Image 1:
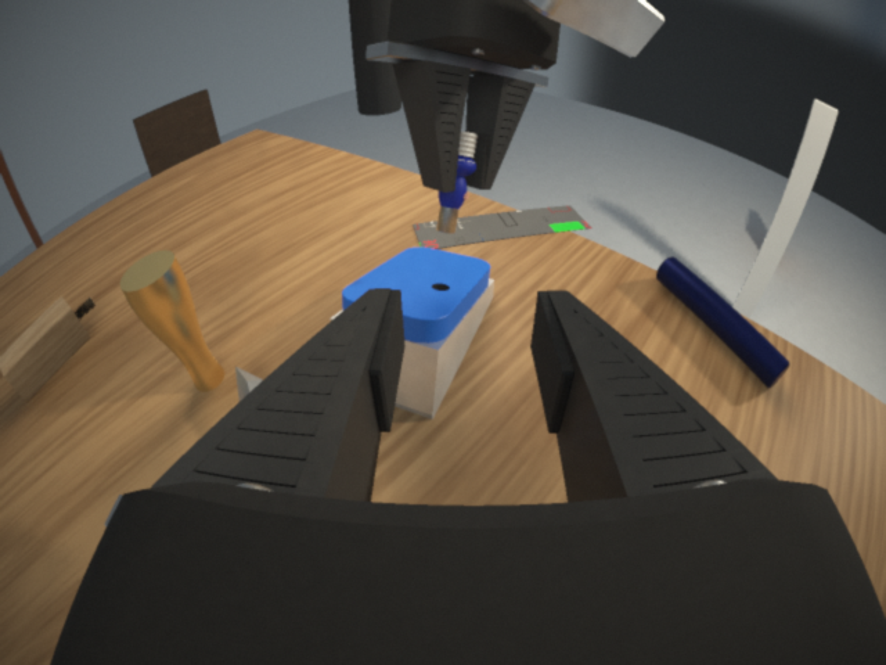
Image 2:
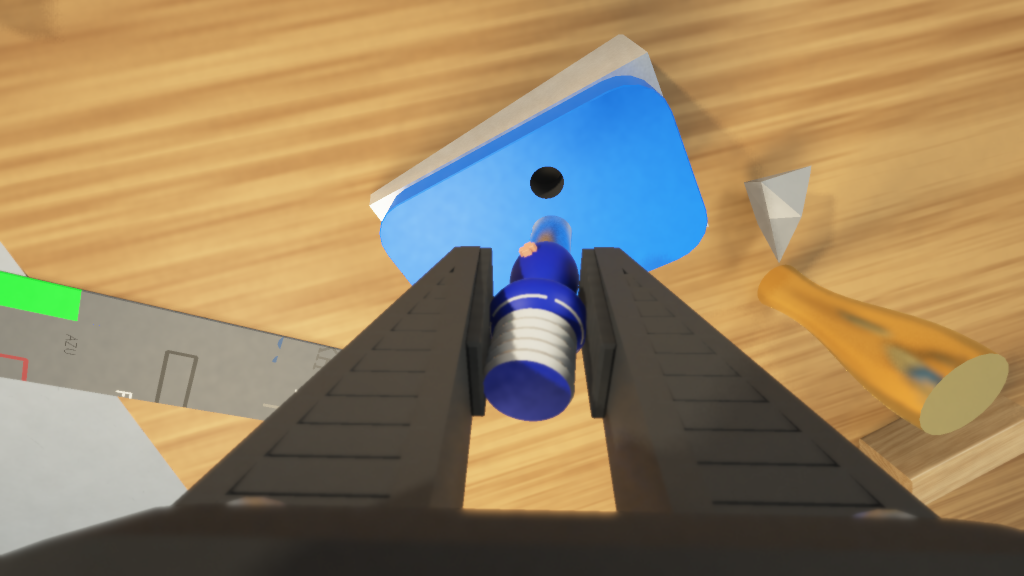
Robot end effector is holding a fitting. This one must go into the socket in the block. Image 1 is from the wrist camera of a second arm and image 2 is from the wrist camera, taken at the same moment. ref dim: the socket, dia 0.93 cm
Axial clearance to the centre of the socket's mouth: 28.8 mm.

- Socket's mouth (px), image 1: (440, 287)
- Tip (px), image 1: (445, 231)
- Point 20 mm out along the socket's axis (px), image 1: (444, 249)
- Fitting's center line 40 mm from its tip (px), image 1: (460, 147)
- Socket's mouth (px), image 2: (546, 182)
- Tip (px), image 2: (551, 232)
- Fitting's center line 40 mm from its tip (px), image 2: (532, 357)
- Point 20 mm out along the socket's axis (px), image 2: (550, 215)
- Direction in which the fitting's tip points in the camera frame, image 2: [0.14, -0.57, 0.81]
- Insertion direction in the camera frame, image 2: [0.02, -0.56, 0.83]
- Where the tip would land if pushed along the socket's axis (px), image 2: (547, 183)
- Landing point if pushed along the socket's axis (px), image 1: (440, 287)
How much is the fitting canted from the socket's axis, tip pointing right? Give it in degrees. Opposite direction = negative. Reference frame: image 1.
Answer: -5
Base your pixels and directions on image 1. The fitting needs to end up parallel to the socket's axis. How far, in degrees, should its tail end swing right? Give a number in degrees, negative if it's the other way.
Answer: -5
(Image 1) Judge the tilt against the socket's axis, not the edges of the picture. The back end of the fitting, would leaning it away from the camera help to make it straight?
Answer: No
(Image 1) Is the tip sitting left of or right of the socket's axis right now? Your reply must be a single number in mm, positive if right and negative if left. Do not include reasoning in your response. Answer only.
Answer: -0.1
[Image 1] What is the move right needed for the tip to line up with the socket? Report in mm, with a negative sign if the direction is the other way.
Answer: 0.1
